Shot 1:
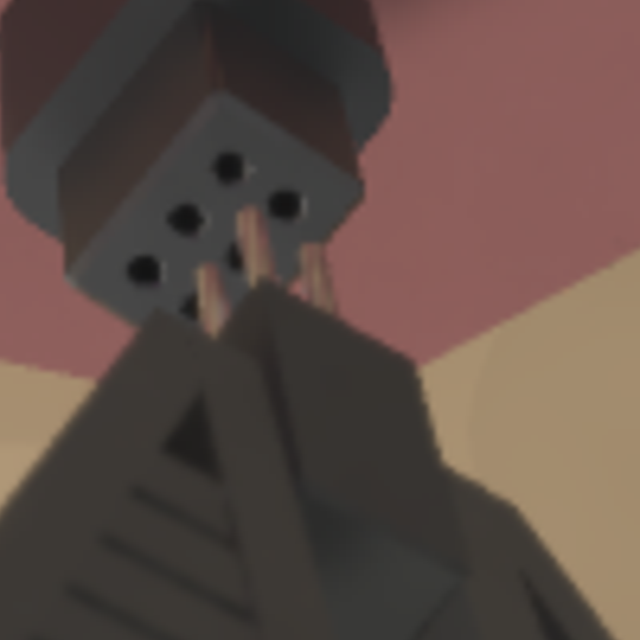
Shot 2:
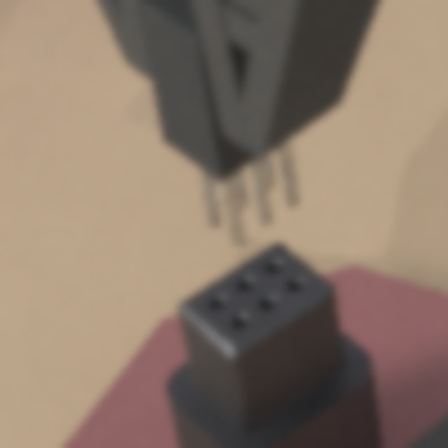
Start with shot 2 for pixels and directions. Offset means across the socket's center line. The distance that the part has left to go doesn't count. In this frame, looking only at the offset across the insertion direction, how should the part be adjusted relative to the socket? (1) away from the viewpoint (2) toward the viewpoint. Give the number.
2

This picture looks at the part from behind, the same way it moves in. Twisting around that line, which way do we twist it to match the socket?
Clockwise.

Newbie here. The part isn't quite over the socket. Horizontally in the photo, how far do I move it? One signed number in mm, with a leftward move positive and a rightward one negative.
+0.8 mm
